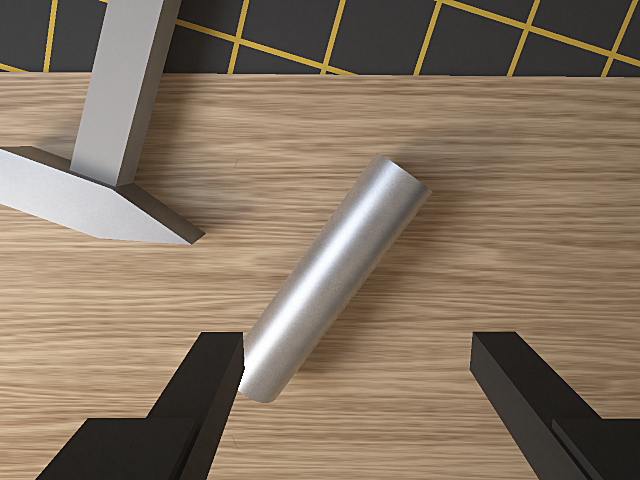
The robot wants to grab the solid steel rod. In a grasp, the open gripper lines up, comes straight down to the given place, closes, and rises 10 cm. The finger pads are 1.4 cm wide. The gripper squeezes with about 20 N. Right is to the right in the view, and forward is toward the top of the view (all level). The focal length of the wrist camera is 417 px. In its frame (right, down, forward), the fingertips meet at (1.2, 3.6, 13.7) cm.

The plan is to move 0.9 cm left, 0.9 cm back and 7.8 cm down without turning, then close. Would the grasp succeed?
No.
